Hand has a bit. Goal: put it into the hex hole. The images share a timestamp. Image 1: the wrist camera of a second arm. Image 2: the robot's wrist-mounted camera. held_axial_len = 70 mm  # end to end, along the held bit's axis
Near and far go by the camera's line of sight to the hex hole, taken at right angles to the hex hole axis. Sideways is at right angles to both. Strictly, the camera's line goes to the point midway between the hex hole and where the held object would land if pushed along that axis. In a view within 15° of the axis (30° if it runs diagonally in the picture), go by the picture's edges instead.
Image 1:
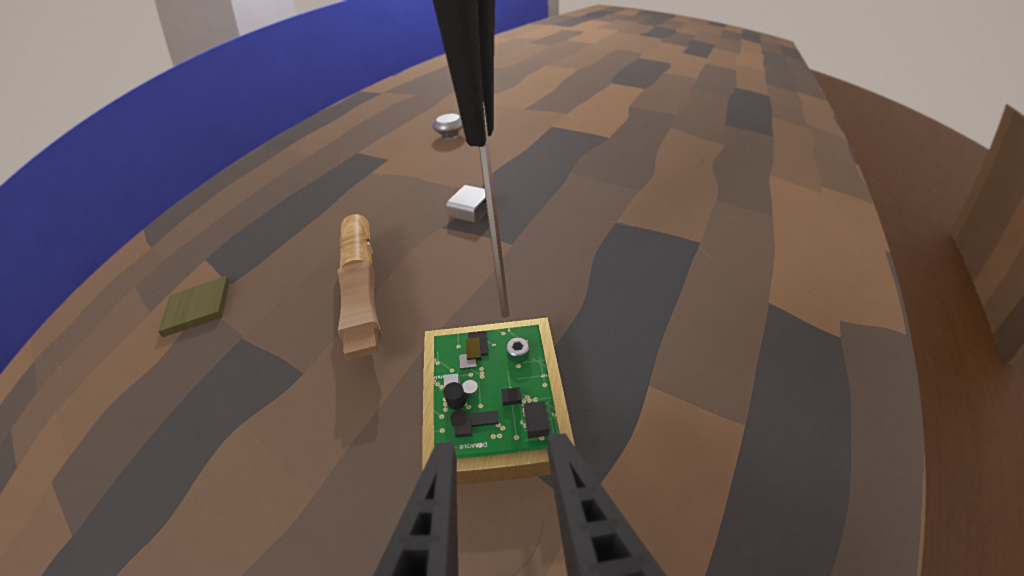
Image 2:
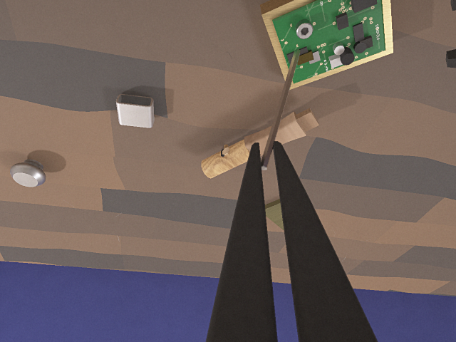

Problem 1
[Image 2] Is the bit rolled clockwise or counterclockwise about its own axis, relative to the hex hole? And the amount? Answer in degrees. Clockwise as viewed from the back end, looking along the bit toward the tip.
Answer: Unclear from this view: somewhere between 46 deg clockwise and 13 deg clockwise. A closer look or another angle would help.
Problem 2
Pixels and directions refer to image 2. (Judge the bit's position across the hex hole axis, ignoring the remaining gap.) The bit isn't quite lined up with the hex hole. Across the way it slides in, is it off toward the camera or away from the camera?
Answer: away
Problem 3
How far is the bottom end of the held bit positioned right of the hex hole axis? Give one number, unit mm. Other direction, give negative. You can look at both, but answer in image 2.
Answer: -6.0
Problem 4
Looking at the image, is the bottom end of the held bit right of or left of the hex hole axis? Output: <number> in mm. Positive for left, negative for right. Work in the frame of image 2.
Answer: +6.0
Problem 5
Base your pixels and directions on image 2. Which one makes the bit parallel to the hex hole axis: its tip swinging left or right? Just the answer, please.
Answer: left
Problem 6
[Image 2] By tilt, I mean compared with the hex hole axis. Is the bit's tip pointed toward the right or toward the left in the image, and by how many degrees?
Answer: Toward the right, 19°
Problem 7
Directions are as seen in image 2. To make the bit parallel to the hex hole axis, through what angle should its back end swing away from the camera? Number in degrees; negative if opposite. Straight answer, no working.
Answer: -1
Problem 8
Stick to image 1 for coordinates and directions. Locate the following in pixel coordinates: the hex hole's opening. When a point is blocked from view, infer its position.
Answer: [517, 345]
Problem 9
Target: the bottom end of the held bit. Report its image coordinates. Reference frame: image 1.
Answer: [505, 316]
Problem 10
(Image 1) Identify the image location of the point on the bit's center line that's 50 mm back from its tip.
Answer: [486, 167]
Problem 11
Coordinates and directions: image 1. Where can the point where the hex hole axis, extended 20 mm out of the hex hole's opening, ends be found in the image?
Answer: [514, 306]
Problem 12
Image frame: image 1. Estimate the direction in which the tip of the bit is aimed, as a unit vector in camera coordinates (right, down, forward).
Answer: [0.11, 0.90, 0.42]
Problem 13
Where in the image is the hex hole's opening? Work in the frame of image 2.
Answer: [304, 31]
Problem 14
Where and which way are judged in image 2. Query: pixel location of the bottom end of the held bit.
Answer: [297, 51]
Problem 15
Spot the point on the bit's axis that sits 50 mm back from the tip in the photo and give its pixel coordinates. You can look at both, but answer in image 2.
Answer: [274, 128]
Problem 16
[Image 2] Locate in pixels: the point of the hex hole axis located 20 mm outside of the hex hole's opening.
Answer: [312, 52]
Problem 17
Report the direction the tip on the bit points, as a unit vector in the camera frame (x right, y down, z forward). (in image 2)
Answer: [0.29, -0.81, 0.50]
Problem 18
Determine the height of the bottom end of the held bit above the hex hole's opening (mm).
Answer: 9.4 mm
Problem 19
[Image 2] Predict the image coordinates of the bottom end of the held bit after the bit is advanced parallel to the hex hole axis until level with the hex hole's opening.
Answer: [294, 41]
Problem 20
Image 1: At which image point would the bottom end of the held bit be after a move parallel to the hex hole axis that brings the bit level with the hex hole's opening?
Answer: [507, 333]
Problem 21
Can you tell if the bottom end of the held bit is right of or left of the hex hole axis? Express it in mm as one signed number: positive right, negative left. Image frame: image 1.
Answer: -3.3
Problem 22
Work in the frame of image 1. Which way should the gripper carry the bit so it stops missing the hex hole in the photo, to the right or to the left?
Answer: It should carry it to the right.
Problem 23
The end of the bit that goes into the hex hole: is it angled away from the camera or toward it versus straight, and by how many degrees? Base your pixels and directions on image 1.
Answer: Toward the camera, 19°
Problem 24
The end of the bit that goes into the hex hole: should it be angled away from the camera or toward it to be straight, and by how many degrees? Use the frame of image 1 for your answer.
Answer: Away from the camera, 19°
